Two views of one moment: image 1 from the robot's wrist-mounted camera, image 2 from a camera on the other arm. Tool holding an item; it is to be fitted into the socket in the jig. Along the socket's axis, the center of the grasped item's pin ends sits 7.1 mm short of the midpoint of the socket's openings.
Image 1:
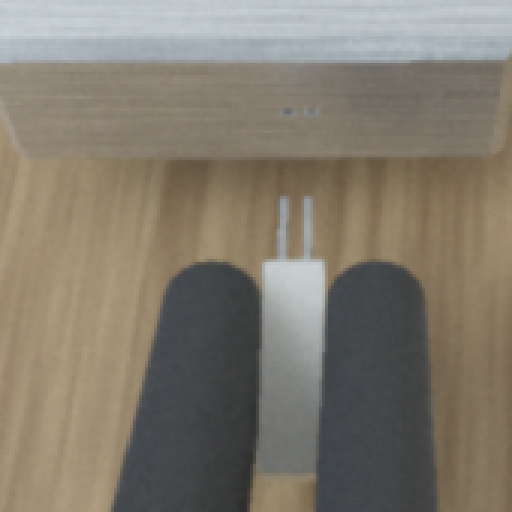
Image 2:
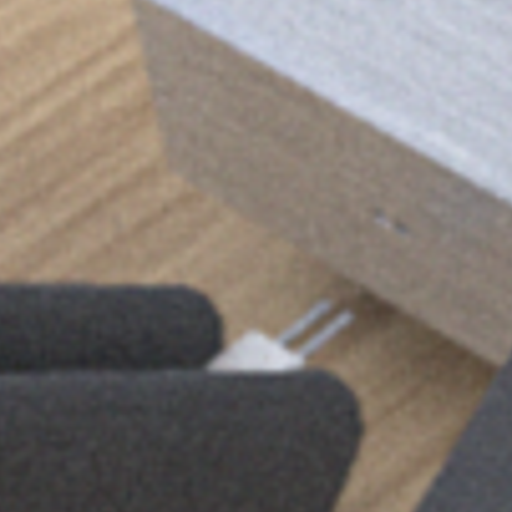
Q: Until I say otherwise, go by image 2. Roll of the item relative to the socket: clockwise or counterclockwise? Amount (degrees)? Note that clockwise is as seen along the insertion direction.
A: Can't tell exactly from this view: somewhere between 18 deg clockwise and 15 deg counterclockwise. A closer look or another angle would help.
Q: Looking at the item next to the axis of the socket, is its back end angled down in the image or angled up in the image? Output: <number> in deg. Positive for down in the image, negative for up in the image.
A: 0
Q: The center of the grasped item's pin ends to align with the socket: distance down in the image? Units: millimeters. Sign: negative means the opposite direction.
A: -3
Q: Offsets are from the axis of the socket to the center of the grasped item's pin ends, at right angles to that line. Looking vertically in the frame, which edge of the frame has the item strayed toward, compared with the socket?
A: The bottom edge
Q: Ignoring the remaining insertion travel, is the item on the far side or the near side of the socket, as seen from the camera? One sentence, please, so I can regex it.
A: It is on the far side.
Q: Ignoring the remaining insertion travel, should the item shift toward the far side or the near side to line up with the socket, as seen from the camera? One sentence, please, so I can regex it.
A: It should shift toward the near side.
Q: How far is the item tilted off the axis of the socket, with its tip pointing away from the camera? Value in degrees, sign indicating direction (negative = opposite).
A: +1
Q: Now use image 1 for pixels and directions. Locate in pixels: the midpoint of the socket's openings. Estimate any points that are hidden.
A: [300, 112]
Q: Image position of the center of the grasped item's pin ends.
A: [296, 199]
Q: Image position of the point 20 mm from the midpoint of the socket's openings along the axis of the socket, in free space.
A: [295, 302]
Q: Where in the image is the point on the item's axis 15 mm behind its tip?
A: [293, 342]
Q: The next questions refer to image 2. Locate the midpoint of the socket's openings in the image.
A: [390, 221]
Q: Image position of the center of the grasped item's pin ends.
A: [339, 310]
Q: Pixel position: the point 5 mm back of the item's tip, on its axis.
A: [299, 343]
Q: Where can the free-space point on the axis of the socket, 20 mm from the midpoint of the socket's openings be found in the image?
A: [229, 353]
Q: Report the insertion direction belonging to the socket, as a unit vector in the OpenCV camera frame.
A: [0.57, -0.59, 0.57]
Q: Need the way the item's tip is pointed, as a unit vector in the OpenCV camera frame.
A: [0.57, -0.58, 0.58]
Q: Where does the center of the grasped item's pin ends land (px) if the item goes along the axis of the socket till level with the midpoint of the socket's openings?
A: [393, 265]
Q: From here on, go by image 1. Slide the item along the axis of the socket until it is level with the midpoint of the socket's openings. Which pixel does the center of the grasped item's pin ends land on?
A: [297, 136]
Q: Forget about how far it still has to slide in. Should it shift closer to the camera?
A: Yes
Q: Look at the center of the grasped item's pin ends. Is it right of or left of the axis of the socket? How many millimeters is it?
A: 0 mm
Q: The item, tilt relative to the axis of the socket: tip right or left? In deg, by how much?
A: 0 deg
